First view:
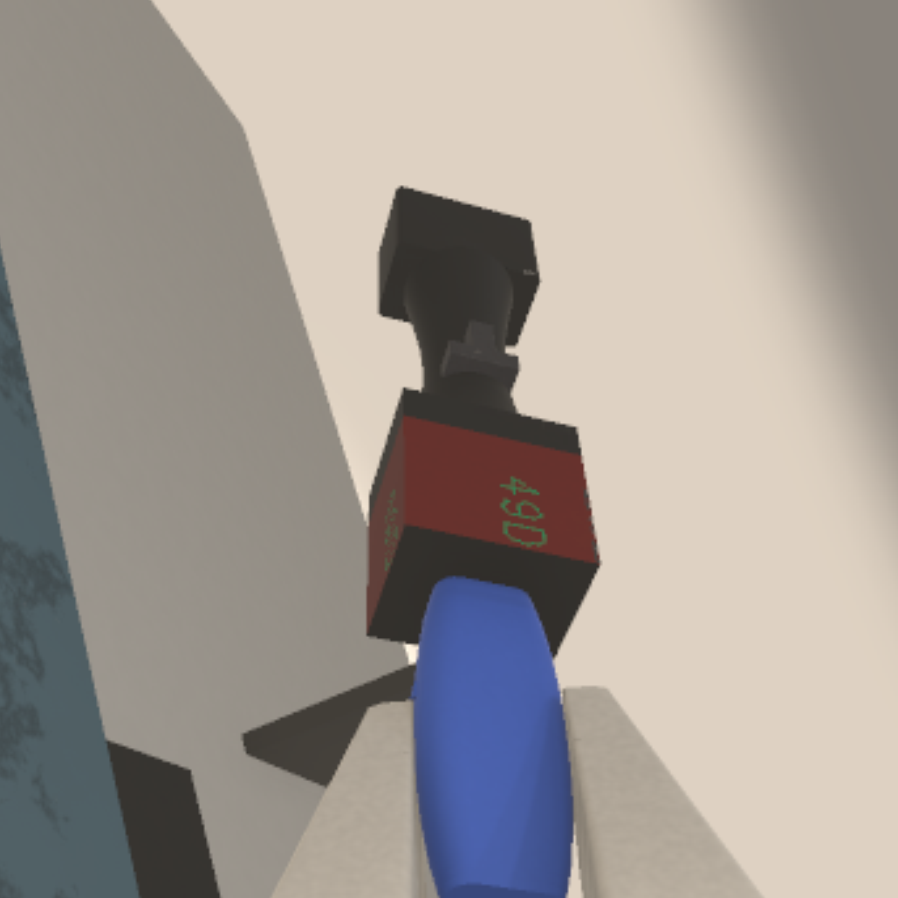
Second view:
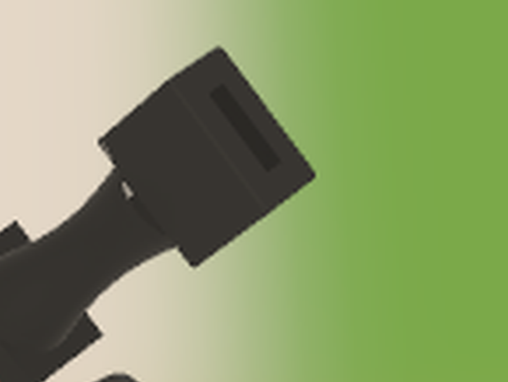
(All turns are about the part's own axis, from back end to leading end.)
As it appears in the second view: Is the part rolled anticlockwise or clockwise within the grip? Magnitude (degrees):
21° anticlockwise
